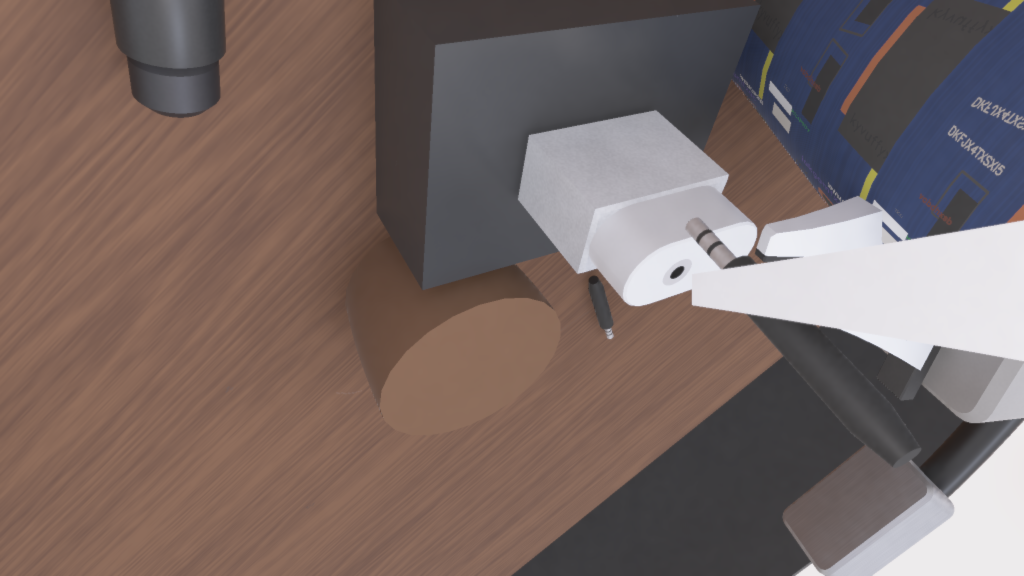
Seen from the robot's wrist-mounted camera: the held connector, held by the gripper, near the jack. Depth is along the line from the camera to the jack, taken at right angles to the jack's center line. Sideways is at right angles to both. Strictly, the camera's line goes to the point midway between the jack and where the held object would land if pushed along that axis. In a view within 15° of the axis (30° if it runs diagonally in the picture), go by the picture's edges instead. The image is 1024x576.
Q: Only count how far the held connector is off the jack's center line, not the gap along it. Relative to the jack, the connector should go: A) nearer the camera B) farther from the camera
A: B

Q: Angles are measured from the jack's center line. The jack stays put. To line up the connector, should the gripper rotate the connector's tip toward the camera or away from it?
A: Rotate the tip 5° toward the camera.

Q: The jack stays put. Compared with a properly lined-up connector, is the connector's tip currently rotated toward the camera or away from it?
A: The tip is rotated 5° away from the camera.

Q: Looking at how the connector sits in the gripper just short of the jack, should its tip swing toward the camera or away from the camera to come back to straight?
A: Its tip should swing 5° toward the camera.

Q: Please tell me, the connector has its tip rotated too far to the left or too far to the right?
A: Too far to the right.

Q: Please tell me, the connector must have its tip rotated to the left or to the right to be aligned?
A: To the left.

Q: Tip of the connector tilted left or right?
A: Right
